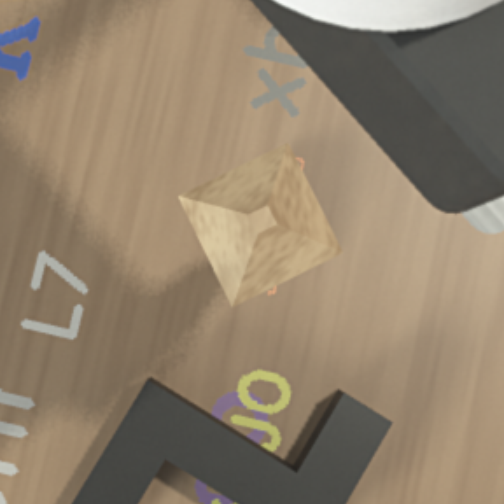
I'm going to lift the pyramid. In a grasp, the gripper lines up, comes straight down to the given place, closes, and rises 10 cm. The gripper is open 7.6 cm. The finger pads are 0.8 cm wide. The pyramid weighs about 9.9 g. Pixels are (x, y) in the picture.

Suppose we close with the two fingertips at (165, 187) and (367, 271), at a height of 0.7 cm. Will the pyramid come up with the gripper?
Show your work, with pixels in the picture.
Way in: clear.
The fingers overlap it by 1.5 cm from their tips.
They meet a corner or a slope.
That's too steep for friction to hold.
Answer: No.
